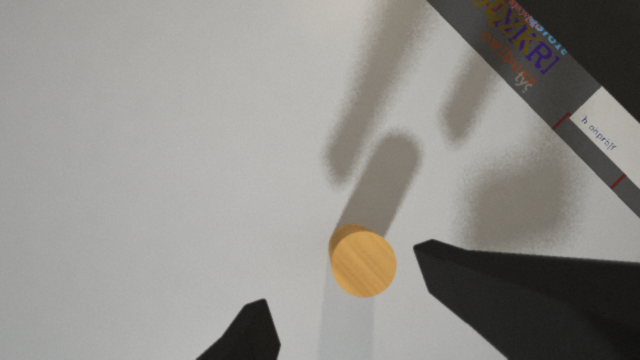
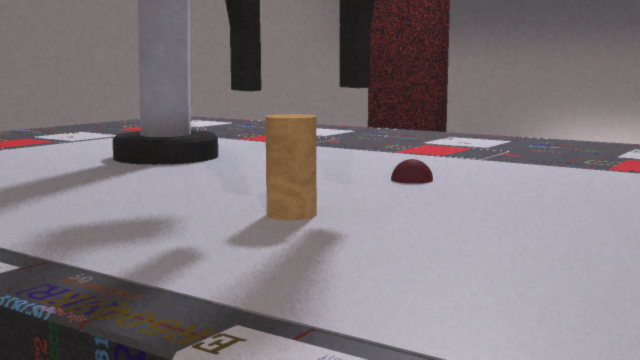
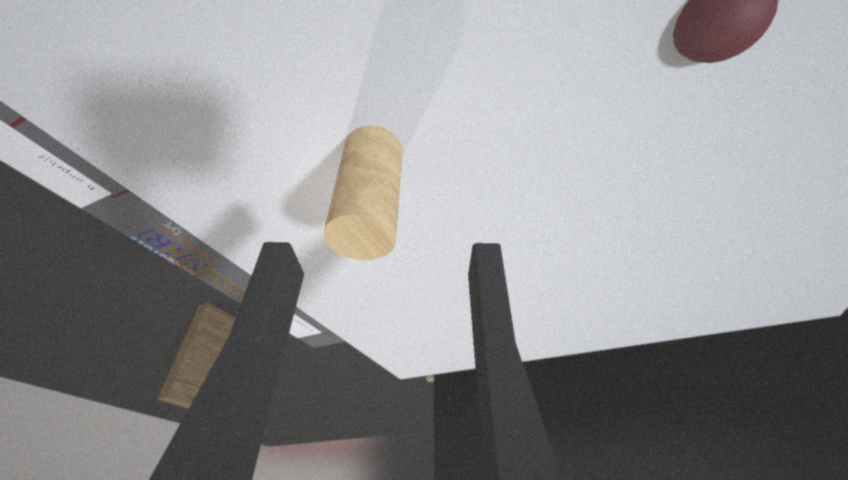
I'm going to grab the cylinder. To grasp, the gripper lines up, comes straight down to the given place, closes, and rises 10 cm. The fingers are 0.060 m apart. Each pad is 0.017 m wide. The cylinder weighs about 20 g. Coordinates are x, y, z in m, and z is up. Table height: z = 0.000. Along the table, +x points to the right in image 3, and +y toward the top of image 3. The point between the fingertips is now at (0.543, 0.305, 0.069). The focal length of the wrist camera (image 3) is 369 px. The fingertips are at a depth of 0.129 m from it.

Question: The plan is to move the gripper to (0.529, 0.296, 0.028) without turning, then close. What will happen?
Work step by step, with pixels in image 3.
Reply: Open fingertips: (294, 195) and (429, 196)
Their height above the table: 0.028 m
Way in: clear.
The fingers overlap it by 0.027 m from their tips.
Width at the pads: 0.027 m
Once gripped, the pads press on it head-on.
Weight: about 20 g
Center of mass: (367, 190), 0.003 m horizontally from the middle of where it's gripped
The pads can hold that.
Answer: It's held firmly, and lifts cleanly.

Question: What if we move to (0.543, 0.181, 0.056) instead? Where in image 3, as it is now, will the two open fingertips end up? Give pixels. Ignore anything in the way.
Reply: (354, 357) and (449, 357)

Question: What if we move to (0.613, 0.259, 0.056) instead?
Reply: (479, 295) and (608, 296)

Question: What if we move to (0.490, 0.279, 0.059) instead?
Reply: (195, 275) and (336, 276)

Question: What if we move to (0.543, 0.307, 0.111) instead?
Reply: (263, 375) and (480, 377)
